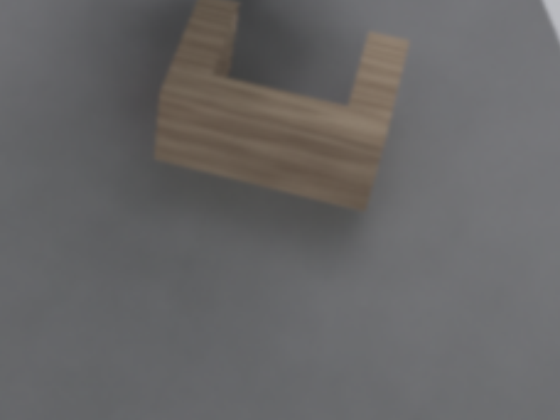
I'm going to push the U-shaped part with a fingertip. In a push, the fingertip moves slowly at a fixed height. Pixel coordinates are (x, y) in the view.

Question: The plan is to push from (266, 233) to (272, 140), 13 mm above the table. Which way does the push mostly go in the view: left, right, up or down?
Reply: up

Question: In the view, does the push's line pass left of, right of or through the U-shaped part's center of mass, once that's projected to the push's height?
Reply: Through it

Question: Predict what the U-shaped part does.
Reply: It slides along with almost no turn.
